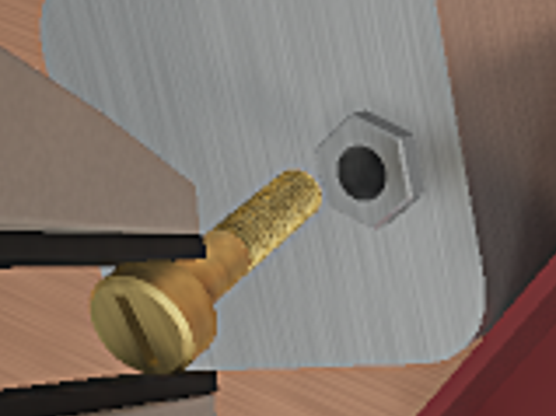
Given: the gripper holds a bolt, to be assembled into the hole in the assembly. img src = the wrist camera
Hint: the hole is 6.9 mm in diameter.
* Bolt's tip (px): [300, 191]
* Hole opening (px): [361, 173]
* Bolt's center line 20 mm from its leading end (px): [203, 273]
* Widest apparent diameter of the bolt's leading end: 51 px
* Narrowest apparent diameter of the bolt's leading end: 38 px
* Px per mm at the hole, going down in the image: 8.4
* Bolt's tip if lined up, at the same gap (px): [318, 187]
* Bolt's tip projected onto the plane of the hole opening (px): [344, 176]

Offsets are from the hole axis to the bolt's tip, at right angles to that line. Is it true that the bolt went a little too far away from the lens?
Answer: Yes

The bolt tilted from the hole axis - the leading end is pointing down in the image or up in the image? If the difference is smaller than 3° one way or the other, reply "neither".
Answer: Up

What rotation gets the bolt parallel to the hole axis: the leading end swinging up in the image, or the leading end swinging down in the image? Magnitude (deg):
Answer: 14° down
